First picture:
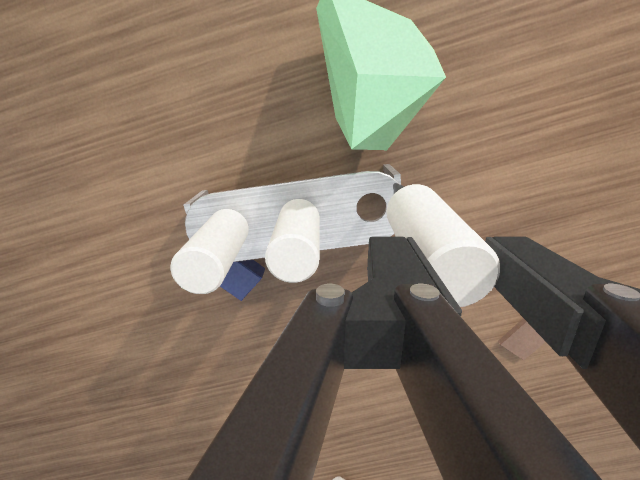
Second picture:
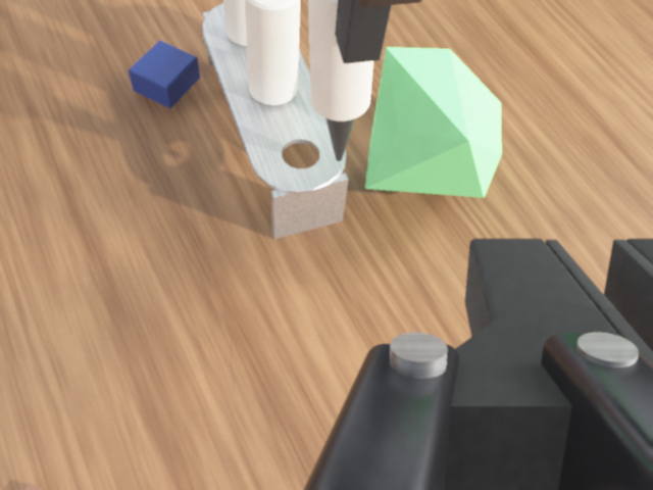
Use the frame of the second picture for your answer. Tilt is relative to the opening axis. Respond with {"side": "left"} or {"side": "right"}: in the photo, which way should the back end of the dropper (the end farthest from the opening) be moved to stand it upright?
{"side": "right"}
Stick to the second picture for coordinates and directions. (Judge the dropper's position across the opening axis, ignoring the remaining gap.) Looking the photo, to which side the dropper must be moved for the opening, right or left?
Left
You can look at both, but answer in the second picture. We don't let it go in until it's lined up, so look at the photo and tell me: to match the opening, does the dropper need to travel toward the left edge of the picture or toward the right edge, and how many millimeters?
Toward the left edge, 13 mm
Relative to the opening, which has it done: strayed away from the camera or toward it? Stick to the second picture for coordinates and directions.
toward
